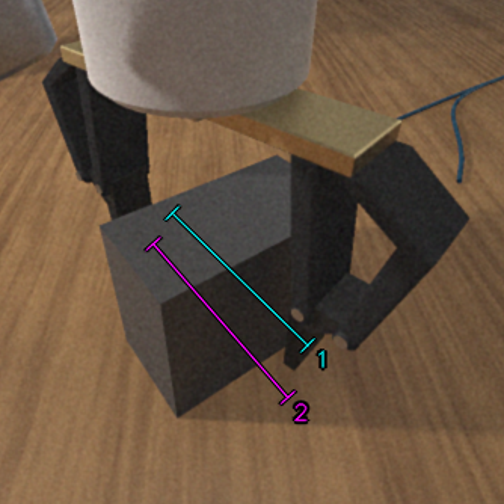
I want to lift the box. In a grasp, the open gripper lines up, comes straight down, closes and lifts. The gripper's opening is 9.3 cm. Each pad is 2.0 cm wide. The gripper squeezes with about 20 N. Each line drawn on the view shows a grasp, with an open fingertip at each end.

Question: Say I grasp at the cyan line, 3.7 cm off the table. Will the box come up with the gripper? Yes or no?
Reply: Yes
